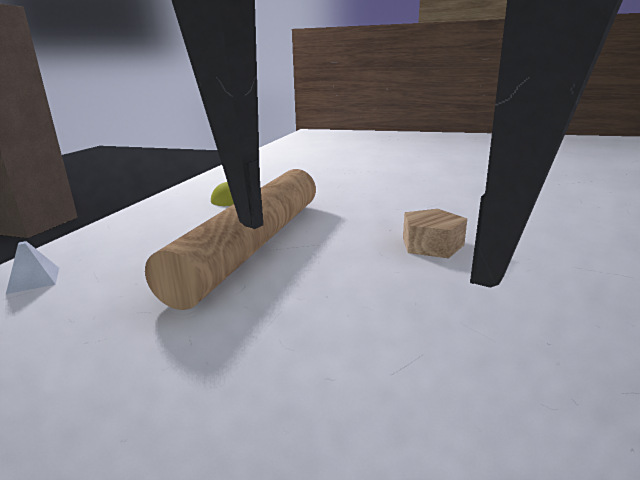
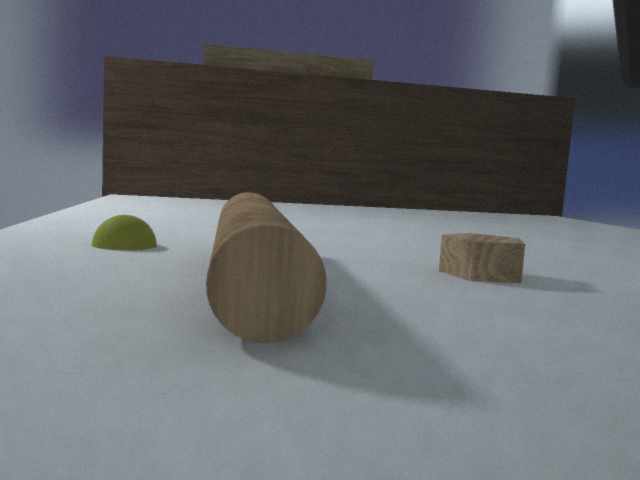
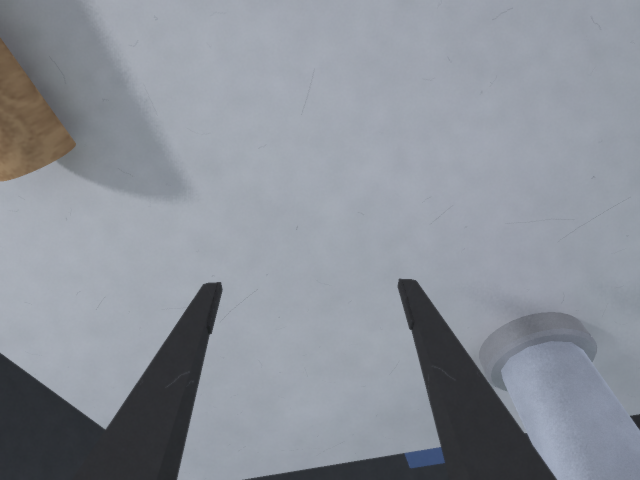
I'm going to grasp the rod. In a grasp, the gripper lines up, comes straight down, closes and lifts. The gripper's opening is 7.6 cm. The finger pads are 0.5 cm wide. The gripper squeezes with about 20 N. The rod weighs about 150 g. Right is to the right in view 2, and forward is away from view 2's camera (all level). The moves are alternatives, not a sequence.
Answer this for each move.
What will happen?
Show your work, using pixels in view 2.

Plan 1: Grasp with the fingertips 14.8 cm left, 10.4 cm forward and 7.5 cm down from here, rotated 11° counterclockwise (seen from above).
Open fingertips: (156, 278) and (334, 286)
Their height above the table: 0.8 cm
Way in: clear.
The fingers overlap it by 3.1 cm from their tips.
Width at the pads: 3.9 cm
Once gripped, the pads press on it head-on.
Weight: about 150 g
Center of mass: (254, 242), 4.5 cm horizontally from the middle of where it's gripped
The pads can hold that.
Answer: It's held firmly, and lifts cleanly.

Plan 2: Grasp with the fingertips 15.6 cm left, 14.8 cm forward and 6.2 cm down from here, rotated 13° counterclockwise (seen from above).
Open fingertips: (165, 234) and (317, 241)
Their height above the table: 2.2 cm
Way in: clear.
The fingers overlap it by 1.8 cm from their tips.
Width at the pads: 3.9 cm
Once gripped, the pads press on it about 5° from head-on.
Weight: about 150 g
Center of mass: (254, 242), 0.1 cm horizontally from the middle of where it's gripped
The pads can hold that.
Answer: It's held firmly, and lifts cleanly.
